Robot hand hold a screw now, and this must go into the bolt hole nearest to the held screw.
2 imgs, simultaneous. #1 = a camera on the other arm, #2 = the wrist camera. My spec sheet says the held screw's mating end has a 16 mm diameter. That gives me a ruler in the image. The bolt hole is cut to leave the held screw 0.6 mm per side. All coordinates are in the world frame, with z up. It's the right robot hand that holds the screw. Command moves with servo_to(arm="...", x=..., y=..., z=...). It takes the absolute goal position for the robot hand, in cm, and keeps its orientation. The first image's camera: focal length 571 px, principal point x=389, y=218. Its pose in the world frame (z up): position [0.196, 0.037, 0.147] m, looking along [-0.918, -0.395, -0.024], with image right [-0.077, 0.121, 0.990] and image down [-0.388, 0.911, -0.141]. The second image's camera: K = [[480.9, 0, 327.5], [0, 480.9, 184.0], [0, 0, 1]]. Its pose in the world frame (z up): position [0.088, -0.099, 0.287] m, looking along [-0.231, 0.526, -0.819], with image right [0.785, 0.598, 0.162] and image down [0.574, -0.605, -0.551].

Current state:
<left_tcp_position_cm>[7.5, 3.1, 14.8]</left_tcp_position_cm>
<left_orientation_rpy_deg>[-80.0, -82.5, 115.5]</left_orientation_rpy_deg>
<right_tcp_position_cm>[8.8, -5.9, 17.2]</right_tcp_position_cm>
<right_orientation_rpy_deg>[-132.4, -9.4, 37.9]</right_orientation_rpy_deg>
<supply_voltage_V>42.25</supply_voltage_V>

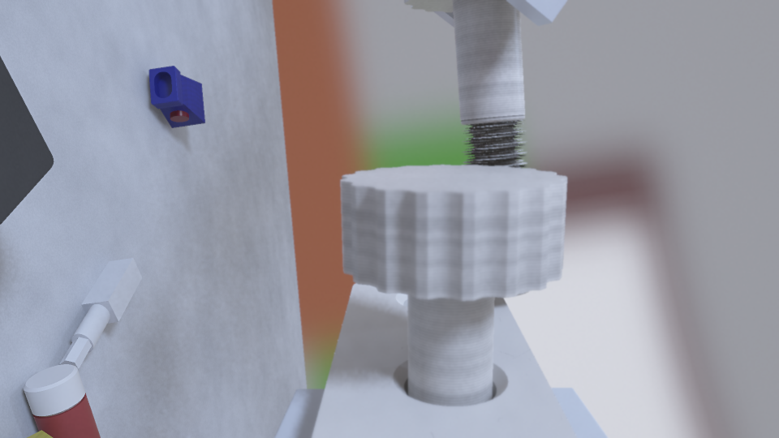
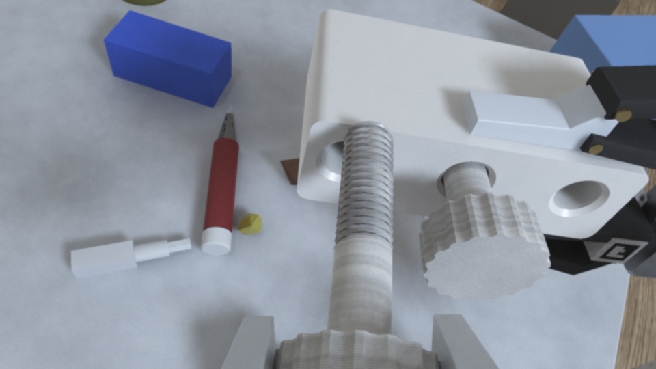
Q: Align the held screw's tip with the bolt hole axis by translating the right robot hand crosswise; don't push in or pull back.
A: servo_to(arm="right", x=8.6, y=-6.3, z=15.6)
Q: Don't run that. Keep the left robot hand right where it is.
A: servo_to(arm="left", x=7.5, y=3.1, z=14.8)
